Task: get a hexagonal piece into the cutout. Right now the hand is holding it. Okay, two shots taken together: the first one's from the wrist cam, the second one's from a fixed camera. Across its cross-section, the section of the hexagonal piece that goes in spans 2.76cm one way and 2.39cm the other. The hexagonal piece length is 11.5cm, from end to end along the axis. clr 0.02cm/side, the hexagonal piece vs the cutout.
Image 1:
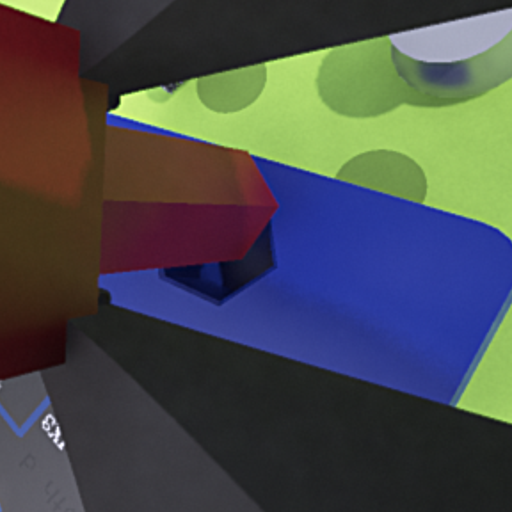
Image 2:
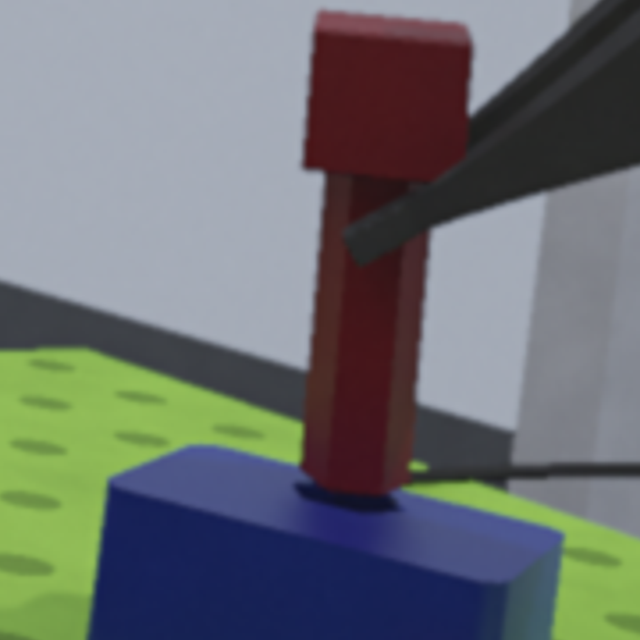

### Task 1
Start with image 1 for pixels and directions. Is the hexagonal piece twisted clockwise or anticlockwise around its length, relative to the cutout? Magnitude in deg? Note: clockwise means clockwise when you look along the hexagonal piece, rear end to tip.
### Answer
18° anticlockwise
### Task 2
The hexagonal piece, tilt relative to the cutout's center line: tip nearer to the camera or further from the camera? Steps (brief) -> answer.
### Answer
Tip at (215, 204)
50 mm back along its center line: (97, 199)
If it were straight, that would be at (111, 173)
The difference has a component of 7.2 px further from the camera
At about 5.2 px/mm, that's 7.2 / 5.2 = 1.4 mm
Its rear end leans asin(1.4 / 50) = 2° that way, so its tip points nearer to the camera
Answer: Nearer
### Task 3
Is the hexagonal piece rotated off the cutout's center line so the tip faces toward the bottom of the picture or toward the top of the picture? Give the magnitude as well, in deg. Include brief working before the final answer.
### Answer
Tip at (215, 204)
50 mm back along its center line: (97, 199)
If it were straight, that would be at (111, 173)
The difference has a component of 28.3 px toward the bottom of the picture
At about 5.74 px/mm, that's 28.3 / 5.74 = 4.9 mm
Its rear end leans asin(4.9 / 50) = 6° that way, so its tip points toward the top of the picture
Answer: 6° up
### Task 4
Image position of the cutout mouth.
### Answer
(210, 240)
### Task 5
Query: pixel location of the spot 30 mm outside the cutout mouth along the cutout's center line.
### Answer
(155, 231)
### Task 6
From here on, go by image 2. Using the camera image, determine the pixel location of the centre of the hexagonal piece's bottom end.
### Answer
(353, 480)
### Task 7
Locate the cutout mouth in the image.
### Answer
(348, 497)
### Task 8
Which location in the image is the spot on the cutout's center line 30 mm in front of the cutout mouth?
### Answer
(363, 376)
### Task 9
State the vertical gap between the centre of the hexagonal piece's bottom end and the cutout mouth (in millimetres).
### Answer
2.4
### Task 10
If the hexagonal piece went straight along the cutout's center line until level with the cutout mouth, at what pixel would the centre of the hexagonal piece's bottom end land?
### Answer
(352, 490)
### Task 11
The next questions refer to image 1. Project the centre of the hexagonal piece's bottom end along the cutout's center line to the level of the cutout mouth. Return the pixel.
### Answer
(218, 205)
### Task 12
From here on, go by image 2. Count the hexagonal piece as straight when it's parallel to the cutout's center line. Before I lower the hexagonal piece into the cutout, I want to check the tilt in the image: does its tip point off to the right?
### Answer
Yes
